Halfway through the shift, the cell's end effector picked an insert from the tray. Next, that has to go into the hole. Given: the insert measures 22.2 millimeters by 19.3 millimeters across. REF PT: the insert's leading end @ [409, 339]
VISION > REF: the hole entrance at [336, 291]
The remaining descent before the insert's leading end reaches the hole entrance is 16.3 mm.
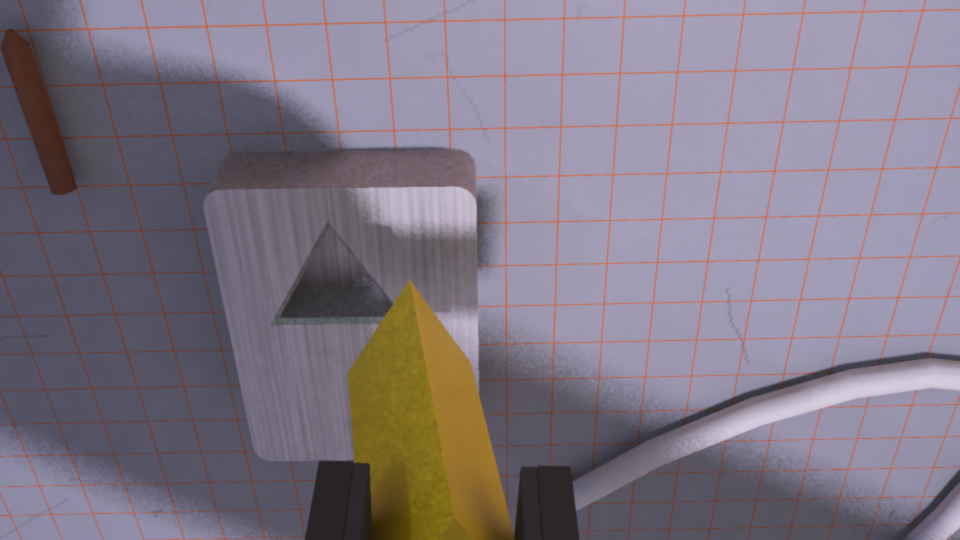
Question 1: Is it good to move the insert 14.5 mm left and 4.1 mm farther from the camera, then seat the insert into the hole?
Not yet. Swing the insert's back end 9° left, pivoting on its leading end. Turn it 3° counterclockwise, as seen from its back end. Then make that move, and guide it straight in.
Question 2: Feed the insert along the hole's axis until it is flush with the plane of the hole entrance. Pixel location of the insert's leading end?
[414, 285]
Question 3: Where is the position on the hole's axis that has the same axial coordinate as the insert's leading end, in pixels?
[324, 346]
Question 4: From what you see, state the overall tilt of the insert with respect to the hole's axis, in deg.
9
